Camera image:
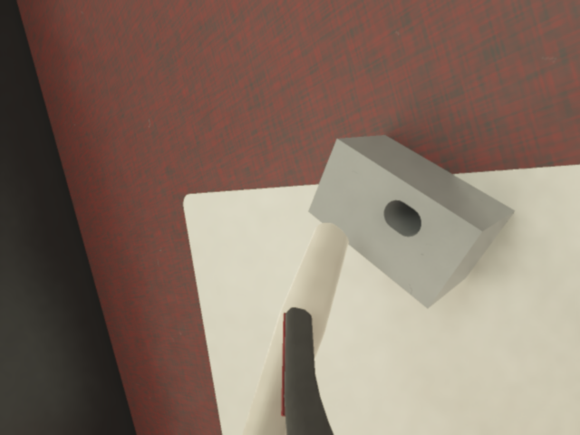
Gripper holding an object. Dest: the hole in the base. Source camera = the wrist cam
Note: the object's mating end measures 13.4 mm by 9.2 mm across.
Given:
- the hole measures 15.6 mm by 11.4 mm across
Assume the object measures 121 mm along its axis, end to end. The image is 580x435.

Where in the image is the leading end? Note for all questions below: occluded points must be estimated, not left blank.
(333, 231)
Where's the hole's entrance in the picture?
(402, 218)
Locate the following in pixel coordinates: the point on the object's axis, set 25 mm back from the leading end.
(319, 272)
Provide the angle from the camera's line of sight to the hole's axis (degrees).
30
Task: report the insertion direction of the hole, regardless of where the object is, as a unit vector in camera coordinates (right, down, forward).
[0.69, -0.19, 0.70]
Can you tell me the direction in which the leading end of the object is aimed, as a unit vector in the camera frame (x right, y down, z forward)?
[0.27, -0.49, 0.83]
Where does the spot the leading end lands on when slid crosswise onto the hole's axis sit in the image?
(376, 228)
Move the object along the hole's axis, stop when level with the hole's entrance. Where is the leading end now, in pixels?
(360, 222)
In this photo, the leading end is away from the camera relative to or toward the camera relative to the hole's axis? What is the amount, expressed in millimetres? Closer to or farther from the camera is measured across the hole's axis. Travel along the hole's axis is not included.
18.2 mm away
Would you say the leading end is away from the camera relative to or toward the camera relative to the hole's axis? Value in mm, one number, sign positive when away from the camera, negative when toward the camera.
+18.2
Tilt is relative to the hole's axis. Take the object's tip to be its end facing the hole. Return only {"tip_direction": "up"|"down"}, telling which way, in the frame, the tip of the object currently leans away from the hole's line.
{"tip_direction": "up"}
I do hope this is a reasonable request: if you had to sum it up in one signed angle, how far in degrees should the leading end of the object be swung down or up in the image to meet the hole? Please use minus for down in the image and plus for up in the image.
-26°
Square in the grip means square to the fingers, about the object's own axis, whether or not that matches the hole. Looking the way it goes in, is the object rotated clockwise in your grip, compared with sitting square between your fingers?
Yes
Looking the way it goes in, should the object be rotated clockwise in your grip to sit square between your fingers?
No
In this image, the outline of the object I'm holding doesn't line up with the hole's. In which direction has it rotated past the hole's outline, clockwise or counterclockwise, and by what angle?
Clockwise, 18°.
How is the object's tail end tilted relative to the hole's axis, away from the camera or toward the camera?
Toward
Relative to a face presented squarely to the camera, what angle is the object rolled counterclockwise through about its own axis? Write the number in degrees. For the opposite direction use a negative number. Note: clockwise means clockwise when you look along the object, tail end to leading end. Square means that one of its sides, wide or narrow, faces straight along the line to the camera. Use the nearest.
-22
